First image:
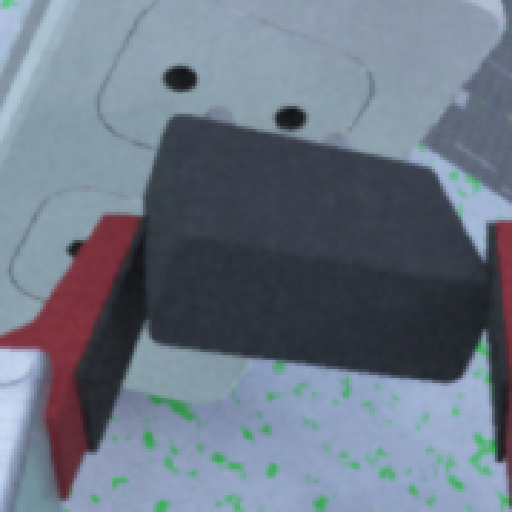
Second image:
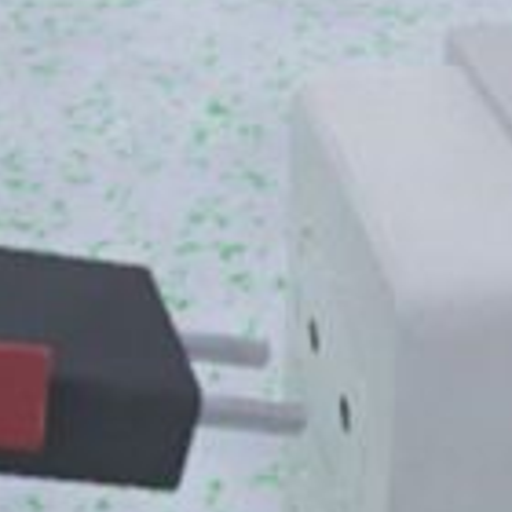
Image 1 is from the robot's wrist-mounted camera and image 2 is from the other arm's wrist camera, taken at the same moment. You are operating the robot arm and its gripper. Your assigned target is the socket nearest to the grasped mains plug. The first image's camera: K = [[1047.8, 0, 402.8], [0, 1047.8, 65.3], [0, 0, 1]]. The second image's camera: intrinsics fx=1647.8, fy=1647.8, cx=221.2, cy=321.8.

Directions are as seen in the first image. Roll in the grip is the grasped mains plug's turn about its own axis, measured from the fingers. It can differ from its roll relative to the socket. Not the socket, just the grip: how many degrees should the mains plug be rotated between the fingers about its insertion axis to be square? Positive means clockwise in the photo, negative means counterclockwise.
-20°

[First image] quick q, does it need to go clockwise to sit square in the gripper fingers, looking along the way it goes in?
no

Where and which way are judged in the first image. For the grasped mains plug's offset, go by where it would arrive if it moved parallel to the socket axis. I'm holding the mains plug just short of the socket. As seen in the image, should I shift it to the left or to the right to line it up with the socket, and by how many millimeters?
To the left, 6.4 mm

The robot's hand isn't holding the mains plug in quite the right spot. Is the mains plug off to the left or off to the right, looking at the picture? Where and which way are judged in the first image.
It's off to the right.

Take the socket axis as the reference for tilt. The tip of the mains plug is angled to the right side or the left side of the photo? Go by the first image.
It is angled to the left side.

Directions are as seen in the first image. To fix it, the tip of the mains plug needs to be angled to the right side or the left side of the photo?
It needs to be angled to the right side.

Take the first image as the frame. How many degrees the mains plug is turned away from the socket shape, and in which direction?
7° counterclockwise

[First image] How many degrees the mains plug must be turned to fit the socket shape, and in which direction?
7° clockwise

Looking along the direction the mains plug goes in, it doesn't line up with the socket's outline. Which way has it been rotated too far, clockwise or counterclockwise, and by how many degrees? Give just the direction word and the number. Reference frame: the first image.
counterclockwise 7

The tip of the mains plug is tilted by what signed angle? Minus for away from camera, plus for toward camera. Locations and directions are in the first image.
-14°
